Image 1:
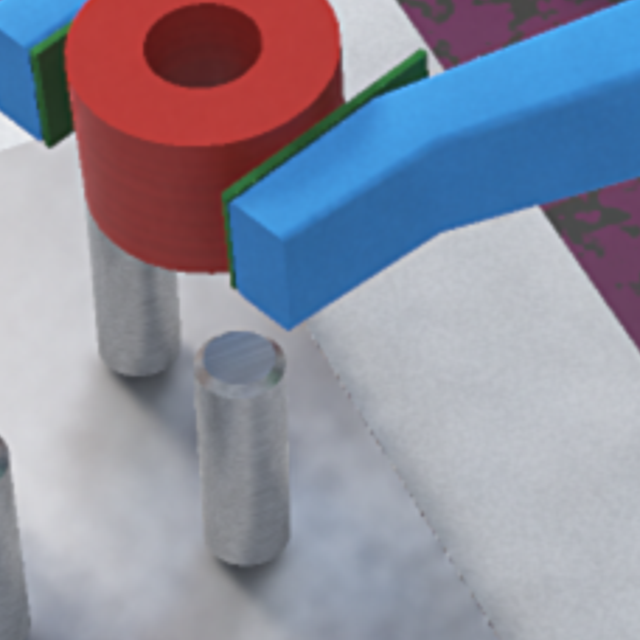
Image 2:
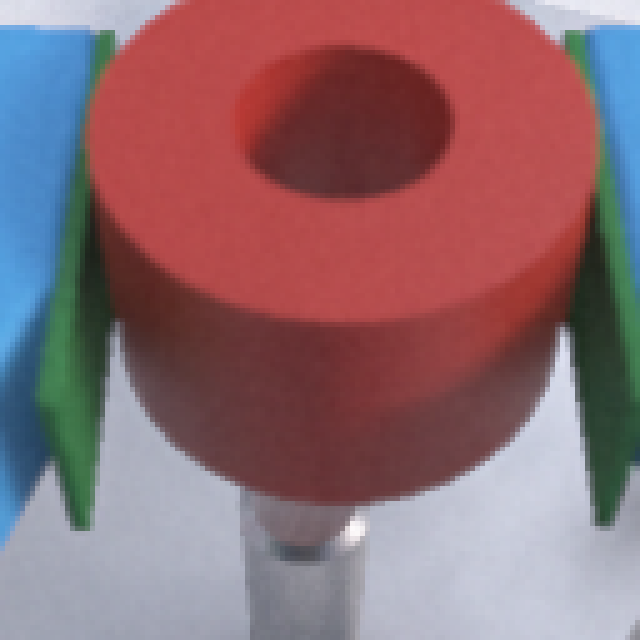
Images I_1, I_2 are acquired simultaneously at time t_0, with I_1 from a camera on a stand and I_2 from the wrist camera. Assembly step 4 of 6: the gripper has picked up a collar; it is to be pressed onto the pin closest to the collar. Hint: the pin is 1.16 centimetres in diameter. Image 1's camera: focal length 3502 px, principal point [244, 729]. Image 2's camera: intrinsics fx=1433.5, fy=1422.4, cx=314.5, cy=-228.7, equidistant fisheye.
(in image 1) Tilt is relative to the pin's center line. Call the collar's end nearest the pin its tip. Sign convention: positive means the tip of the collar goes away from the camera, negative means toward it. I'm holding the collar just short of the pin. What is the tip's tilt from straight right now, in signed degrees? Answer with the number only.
2
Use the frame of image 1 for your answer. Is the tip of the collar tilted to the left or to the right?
The tip is tilted to the right.
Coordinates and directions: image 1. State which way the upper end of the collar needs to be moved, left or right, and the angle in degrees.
Right, 2 degrees
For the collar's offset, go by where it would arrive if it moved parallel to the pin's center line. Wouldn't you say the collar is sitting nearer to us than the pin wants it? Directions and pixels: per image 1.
No
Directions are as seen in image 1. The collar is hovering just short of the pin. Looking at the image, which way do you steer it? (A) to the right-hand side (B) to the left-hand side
A
